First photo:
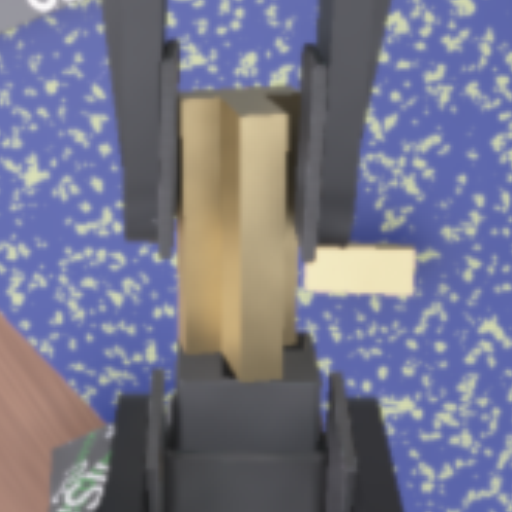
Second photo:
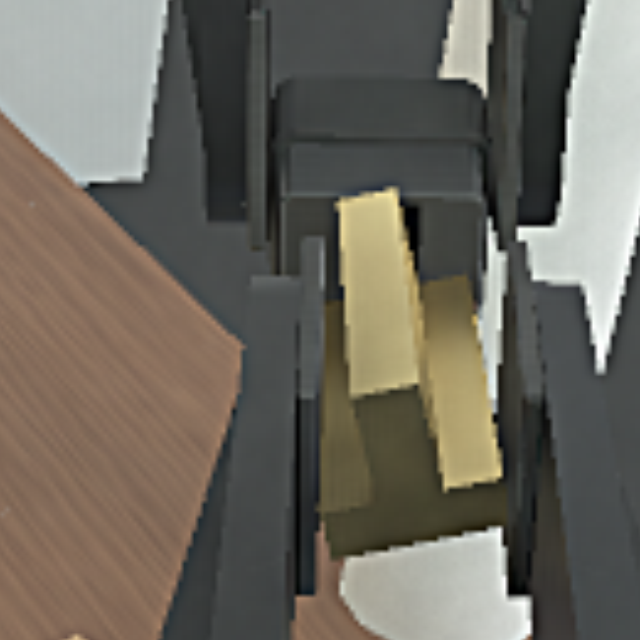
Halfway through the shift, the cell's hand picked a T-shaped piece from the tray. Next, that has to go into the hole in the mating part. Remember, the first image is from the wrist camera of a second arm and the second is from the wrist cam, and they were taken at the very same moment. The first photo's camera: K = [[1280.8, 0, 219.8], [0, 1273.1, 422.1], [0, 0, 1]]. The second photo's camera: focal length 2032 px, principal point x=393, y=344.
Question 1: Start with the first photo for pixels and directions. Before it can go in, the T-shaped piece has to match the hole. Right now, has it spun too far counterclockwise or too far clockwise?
counterclockwise
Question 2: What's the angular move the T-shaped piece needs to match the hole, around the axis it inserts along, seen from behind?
13.1 degrees clockwise
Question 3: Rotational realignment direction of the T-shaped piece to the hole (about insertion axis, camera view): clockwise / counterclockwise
clockwise
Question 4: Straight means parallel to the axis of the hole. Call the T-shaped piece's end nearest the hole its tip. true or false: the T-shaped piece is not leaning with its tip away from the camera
false
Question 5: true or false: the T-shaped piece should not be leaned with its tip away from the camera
true
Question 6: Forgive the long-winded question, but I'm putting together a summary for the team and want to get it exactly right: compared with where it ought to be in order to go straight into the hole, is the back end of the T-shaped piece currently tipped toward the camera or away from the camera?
Toward
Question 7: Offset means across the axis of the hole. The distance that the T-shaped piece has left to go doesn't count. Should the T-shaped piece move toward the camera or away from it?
away
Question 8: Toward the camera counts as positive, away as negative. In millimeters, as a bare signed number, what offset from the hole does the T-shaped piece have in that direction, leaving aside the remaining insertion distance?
2.2
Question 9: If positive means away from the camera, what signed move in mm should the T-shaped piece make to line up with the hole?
+2.2 mm
